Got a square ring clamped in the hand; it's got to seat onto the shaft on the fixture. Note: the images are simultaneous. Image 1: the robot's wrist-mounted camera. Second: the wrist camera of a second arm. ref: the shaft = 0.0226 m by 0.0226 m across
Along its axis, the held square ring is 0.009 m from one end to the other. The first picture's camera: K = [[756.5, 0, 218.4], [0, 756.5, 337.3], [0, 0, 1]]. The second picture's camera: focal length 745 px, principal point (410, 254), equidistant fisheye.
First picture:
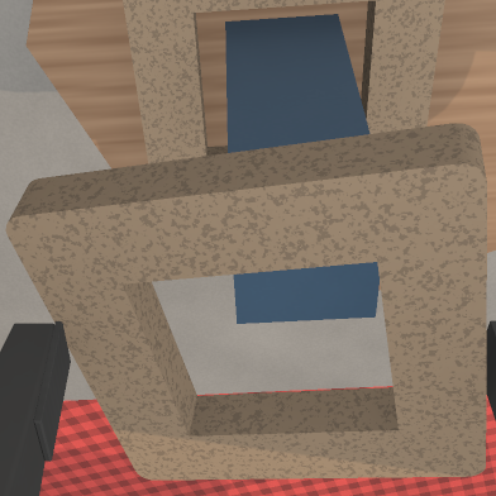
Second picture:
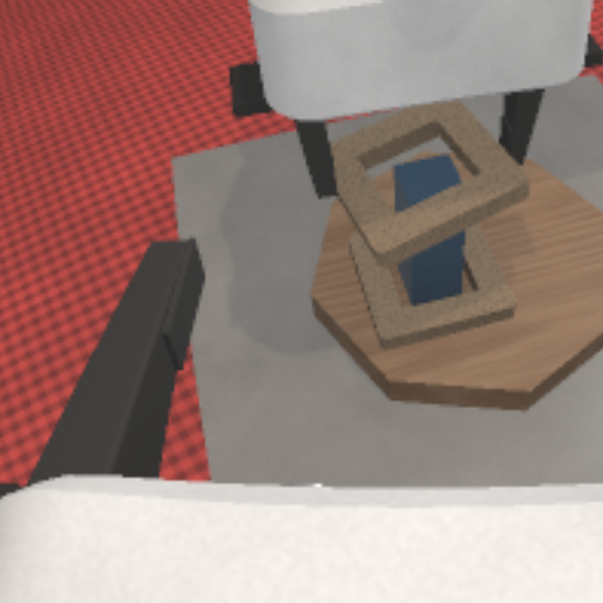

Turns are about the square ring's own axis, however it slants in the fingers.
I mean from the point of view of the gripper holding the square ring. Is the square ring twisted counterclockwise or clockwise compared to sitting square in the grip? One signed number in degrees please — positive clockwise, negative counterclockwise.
-14
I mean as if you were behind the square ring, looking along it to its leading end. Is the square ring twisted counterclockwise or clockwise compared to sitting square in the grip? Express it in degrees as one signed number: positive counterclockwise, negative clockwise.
14
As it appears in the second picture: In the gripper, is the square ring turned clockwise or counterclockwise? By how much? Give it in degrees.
counterclockwise, 14 degrees
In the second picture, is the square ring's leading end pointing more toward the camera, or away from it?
away
